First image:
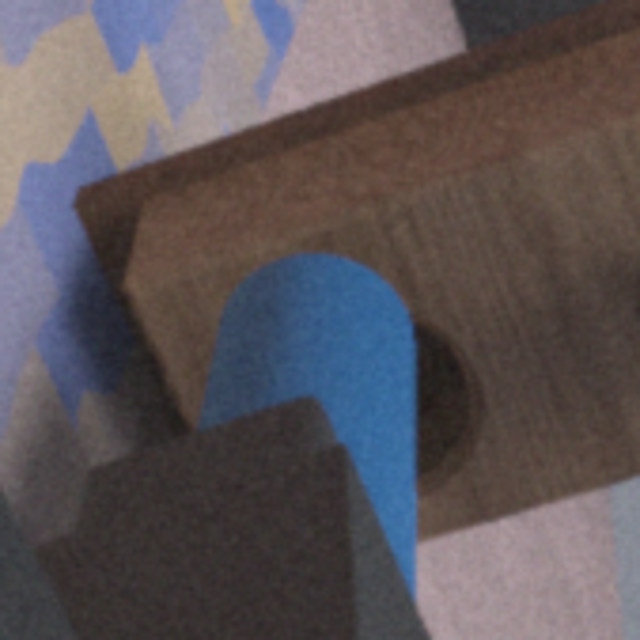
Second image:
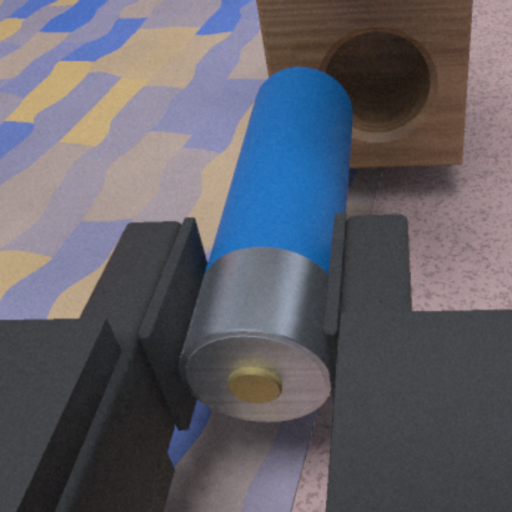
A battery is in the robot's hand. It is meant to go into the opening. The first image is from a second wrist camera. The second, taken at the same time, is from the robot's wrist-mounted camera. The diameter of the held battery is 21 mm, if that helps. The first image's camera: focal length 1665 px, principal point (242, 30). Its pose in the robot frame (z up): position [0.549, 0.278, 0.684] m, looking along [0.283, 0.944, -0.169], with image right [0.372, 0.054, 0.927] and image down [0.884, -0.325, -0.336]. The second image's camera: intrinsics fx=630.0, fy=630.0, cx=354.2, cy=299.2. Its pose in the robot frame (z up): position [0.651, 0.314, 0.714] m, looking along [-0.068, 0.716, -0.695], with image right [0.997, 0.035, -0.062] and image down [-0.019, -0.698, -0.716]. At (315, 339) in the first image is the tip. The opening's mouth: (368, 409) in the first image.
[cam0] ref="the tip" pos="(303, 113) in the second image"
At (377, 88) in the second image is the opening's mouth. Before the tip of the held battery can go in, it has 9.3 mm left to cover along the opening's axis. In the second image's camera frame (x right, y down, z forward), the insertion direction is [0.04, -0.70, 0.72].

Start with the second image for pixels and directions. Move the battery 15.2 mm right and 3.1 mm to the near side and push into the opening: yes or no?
No. Swing the battery's tail end 2 degrees to the near side, pivoting on its tip. Then make that move, and guide it straight in.
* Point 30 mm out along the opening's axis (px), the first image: (373, 574)
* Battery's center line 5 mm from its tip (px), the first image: (313, 363)
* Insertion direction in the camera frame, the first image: [0.05, -0.33, 0.94]
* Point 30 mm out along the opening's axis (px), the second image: (375, 162)
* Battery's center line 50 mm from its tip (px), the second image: (274, 278)
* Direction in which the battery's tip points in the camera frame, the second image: [0.04, -0.72, 0.69]
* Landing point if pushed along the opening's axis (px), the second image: (307, 93)
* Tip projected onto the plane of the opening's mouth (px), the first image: (316, 298)

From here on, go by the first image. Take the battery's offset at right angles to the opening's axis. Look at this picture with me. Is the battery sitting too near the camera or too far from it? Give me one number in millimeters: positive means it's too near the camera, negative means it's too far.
+14.4 mm
